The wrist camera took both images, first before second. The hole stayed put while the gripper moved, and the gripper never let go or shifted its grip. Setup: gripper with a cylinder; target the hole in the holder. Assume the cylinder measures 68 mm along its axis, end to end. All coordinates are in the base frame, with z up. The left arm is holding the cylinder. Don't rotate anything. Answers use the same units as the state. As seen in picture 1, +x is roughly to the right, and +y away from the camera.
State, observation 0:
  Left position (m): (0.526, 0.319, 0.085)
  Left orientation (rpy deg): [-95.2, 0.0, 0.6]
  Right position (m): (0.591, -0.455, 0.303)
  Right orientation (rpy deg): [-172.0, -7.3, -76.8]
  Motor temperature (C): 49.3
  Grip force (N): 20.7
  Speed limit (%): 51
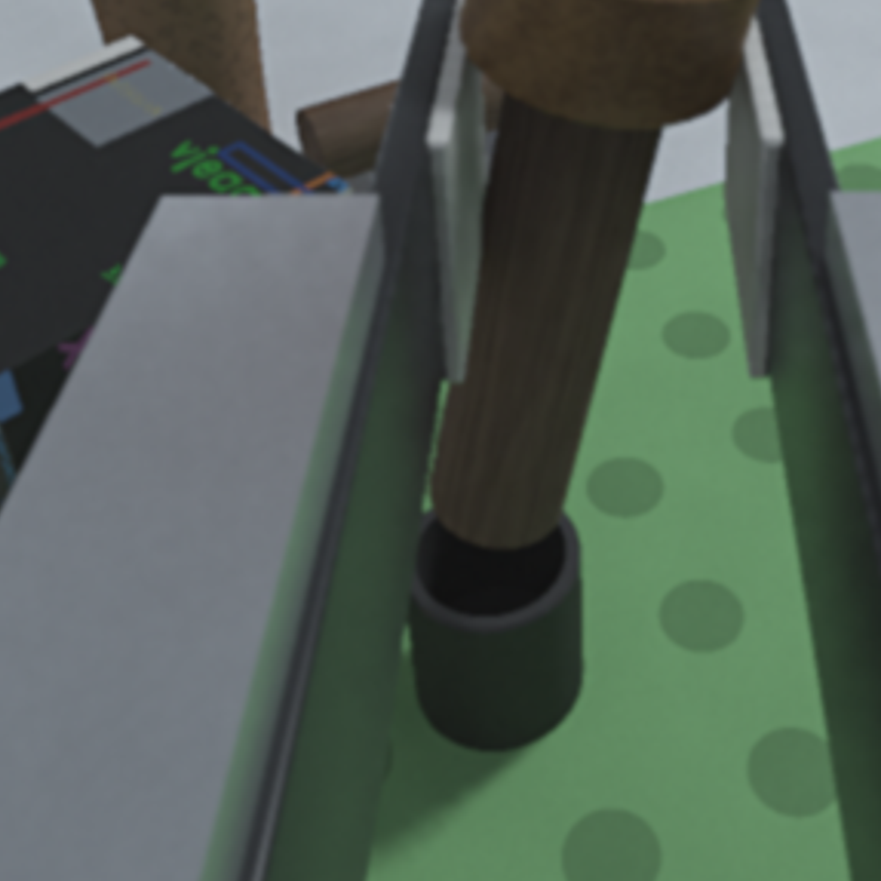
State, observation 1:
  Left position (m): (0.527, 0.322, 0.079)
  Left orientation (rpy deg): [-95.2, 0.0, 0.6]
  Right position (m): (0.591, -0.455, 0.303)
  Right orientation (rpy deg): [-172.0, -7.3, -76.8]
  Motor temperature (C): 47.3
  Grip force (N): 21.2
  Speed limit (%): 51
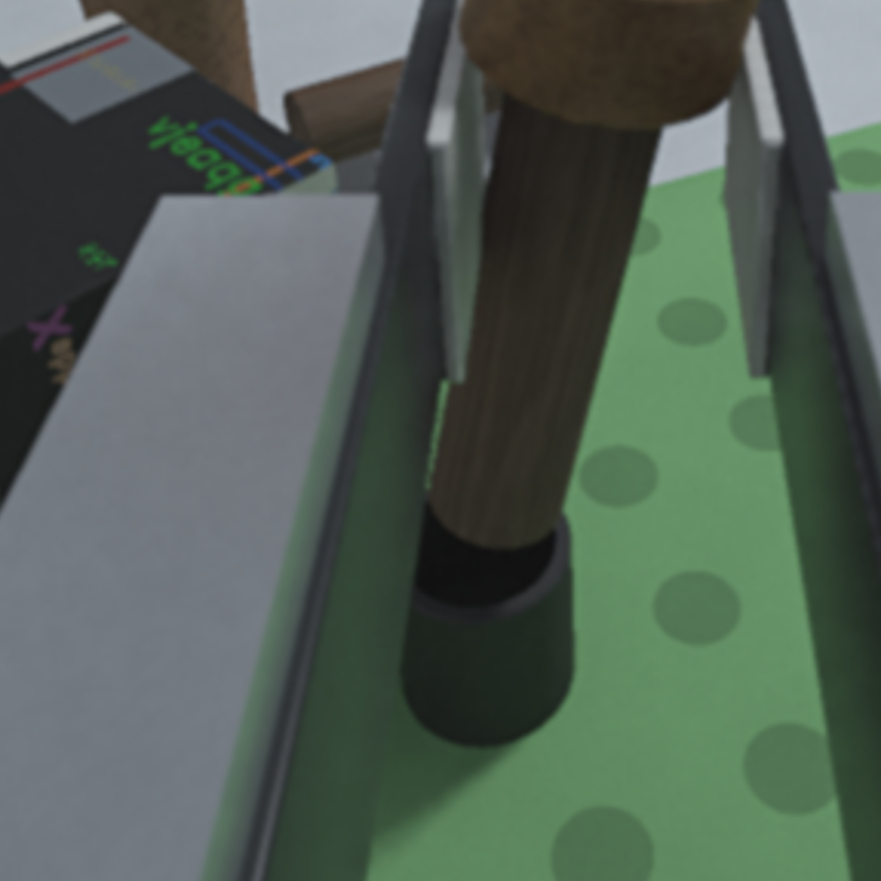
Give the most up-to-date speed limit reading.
51%

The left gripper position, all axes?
(0.527, 0.322, 0.079)
